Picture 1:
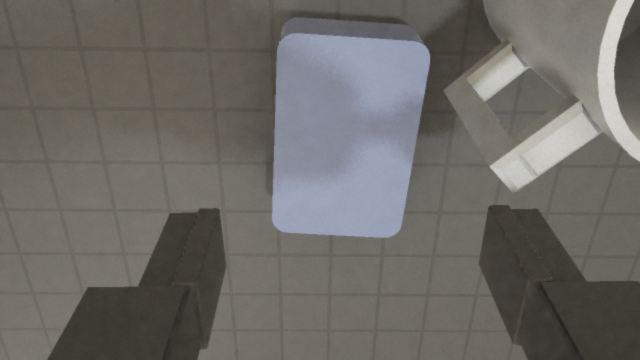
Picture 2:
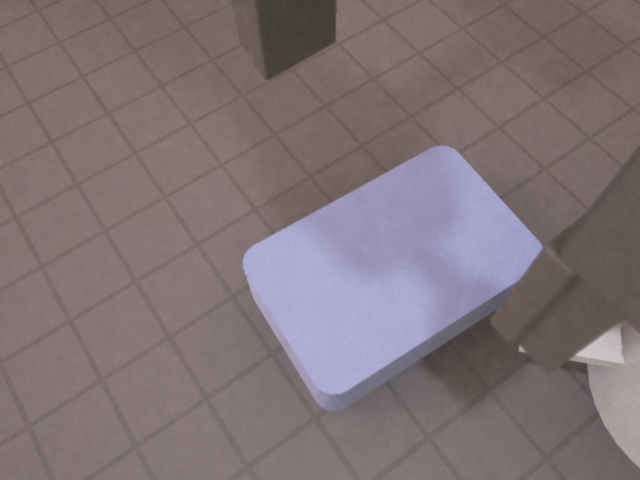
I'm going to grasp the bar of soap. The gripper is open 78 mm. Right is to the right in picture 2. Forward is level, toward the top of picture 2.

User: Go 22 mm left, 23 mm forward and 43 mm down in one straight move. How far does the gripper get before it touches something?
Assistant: All the way
